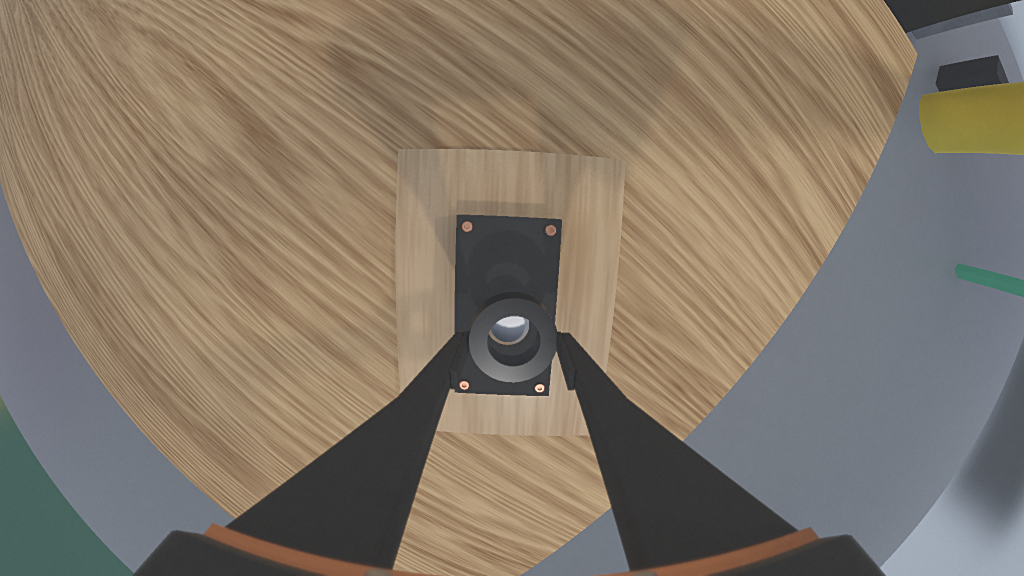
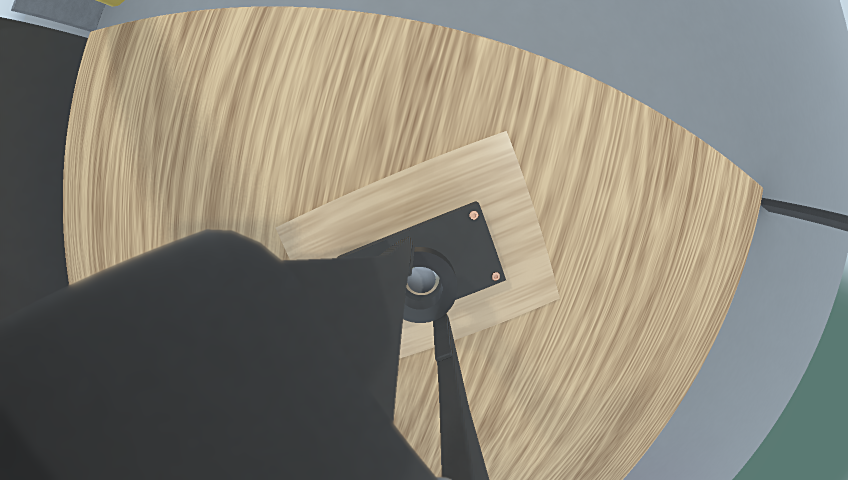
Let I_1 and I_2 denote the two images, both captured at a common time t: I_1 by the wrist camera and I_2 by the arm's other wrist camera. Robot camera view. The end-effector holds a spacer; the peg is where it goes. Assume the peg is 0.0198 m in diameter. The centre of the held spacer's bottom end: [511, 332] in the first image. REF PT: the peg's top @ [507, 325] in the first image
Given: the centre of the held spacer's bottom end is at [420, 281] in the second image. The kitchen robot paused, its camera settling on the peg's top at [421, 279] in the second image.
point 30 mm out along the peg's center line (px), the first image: [508, 349]
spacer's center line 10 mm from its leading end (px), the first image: [513, 340]
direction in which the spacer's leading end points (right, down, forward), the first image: [-0.07, -0.21, 0.98]
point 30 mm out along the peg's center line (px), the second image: [420, 301]
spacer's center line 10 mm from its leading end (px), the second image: [419, 287]
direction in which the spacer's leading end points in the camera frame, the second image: [0.02, -0.17, 0.99]
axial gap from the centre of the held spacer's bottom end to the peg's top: 0.008 m
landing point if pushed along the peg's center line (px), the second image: [420, 276]
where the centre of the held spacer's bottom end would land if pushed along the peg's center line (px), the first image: [511, 327]

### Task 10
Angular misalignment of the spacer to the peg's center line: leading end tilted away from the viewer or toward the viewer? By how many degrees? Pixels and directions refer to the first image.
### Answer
0°

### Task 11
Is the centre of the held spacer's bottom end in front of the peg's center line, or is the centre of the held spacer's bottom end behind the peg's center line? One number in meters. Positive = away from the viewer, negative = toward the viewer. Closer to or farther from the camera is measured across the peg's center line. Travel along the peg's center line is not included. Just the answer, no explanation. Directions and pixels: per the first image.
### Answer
0.001

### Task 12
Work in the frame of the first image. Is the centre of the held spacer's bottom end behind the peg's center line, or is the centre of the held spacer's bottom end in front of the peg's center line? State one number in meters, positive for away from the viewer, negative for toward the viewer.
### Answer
0.001

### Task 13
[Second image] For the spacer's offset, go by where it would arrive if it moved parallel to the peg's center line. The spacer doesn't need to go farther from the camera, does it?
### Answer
Yes, it does.

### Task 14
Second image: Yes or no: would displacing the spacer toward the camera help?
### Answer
No
